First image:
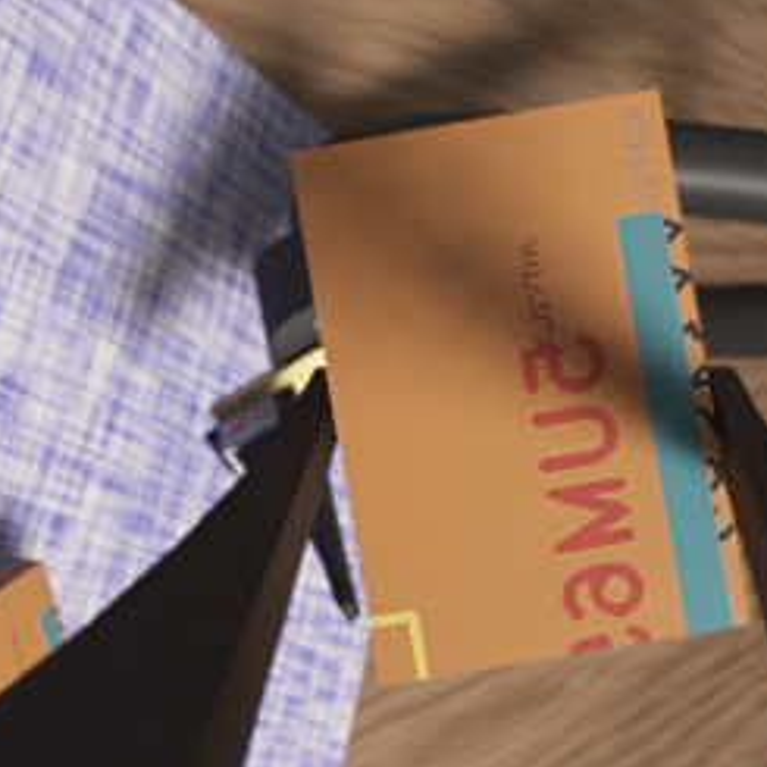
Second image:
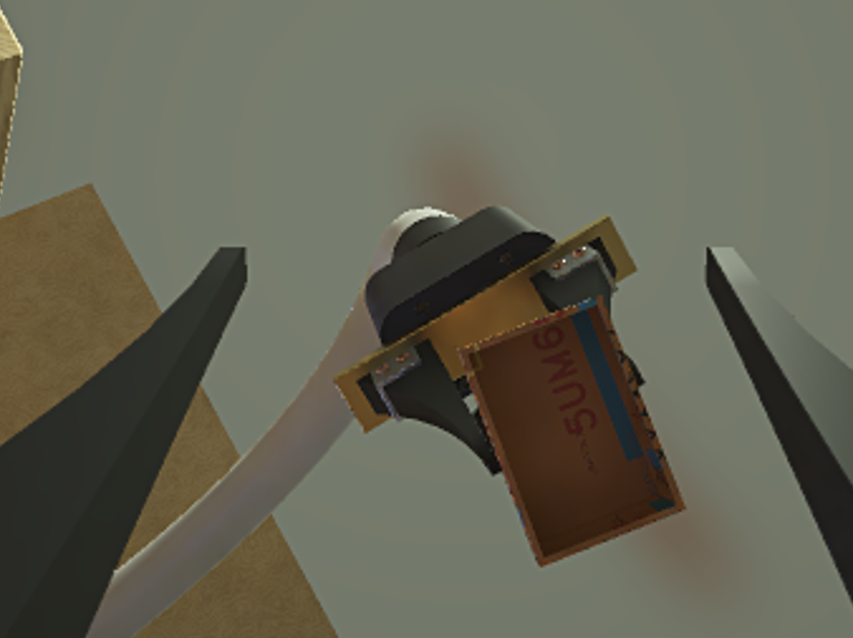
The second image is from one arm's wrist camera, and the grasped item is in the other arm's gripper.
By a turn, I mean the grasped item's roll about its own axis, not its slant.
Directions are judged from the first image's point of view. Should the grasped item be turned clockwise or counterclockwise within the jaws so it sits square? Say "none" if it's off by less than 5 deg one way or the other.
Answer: clockwise
